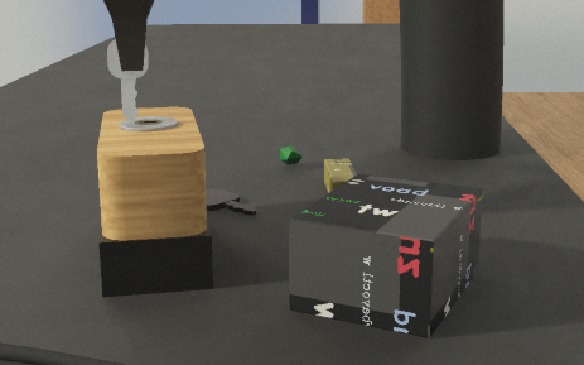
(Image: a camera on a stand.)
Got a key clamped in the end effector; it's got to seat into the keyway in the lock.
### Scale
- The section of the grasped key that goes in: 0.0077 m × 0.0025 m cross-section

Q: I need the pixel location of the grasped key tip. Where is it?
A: [131, 120]
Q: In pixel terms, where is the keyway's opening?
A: [148, 122]
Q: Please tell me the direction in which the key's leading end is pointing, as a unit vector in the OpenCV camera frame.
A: [0.04, 1.00, 0.08]
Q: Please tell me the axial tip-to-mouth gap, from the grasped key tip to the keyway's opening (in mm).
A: 1.3
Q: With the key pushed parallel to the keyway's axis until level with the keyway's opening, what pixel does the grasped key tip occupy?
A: [131, 122]
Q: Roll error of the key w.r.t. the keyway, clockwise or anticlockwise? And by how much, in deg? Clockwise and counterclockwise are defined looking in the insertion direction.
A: Unclear from this view: somewhere between 16.0 deg clockwise and 20.0 deg anticlockwise. I'd look again from closer, or from another side.
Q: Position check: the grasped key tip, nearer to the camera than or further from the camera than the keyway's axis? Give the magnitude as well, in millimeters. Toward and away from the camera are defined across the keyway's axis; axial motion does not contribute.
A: Hard to tell from this view: somewhere between 6.0 mm nearer and 7.0 mm further. A closer look or another angle would help.
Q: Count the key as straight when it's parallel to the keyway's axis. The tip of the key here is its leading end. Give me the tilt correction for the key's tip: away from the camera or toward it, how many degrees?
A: Away from the camera, 9.9°
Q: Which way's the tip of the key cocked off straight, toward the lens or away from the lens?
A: Toward
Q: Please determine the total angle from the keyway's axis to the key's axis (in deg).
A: 9.9
